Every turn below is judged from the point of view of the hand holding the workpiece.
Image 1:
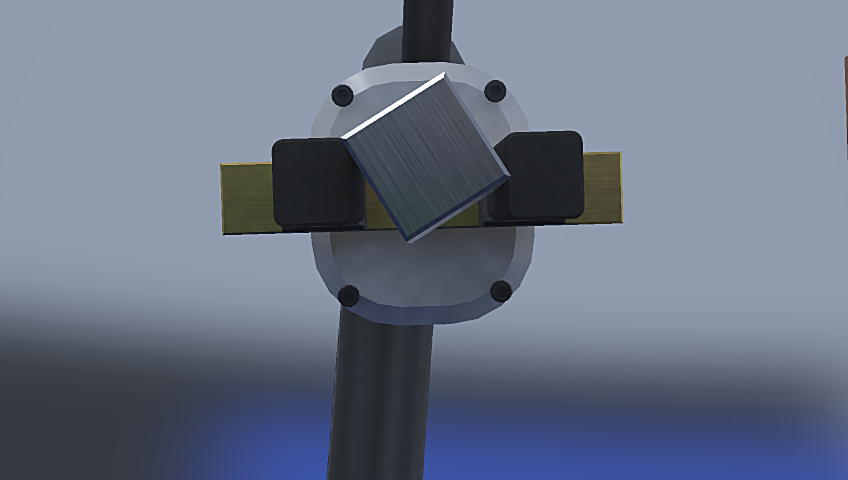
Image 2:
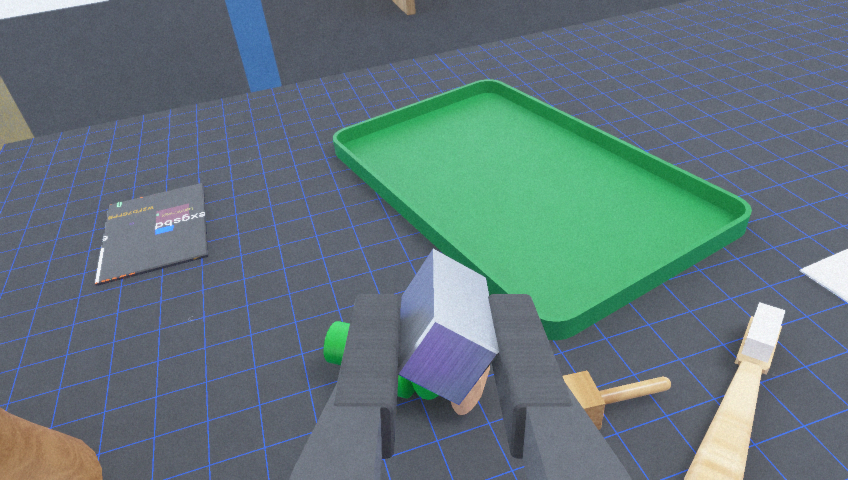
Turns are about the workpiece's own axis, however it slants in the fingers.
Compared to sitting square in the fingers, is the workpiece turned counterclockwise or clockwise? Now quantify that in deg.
clockwise, 31°
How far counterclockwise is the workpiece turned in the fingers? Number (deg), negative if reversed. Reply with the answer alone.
-31
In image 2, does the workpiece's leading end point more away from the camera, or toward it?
away
